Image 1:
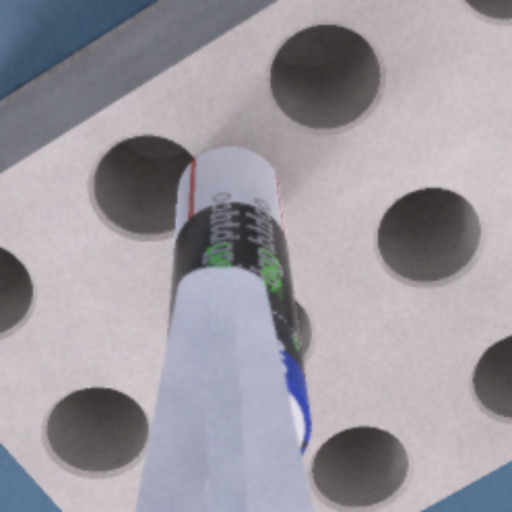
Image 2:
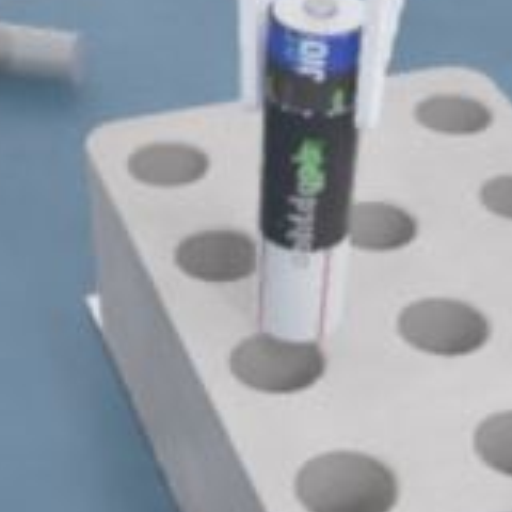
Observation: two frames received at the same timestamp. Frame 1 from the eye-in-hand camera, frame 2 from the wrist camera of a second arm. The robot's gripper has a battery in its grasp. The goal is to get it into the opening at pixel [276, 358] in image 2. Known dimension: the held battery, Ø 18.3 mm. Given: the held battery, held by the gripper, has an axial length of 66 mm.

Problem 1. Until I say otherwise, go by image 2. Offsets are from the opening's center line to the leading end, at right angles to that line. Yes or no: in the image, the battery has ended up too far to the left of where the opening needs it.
No

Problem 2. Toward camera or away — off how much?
14.0 mm away from the camera.

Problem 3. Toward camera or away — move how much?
14.0 mm toward the camera.

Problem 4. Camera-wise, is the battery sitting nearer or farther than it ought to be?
farther
